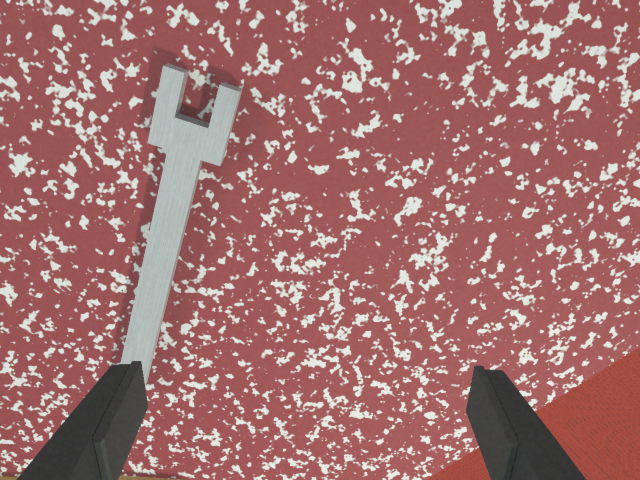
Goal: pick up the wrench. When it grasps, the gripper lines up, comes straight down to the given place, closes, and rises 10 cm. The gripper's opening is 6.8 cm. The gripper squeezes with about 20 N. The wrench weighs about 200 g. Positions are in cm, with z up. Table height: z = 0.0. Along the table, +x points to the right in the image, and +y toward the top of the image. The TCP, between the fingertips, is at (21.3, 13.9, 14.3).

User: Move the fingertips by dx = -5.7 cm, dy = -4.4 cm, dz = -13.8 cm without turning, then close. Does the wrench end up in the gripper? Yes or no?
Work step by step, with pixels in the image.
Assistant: Open fingertips: (127, 265) and (266, 267)
Their height above the table: 0.6 cm
Way in: clear.
The fingers overlap it by 0.3 cm from their tips.
Width at the pads: 1.5 cm
Once gripped, the pads press on it about 5° from head-on.
Weight: about 200 g
Center of mass: (165, 241), 1.3 cm horizontally from the middle of where it's gripped
The pads can hold that.
Answer: Yes

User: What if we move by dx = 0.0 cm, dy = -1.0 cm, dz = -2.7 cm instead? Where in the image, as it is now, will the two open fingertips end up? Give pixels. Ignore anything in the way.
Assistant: (182, 343) and (436, 347)

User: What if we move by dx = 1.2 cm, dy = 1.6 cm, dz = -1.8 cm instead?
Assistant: (210, 272) and (506, 277)
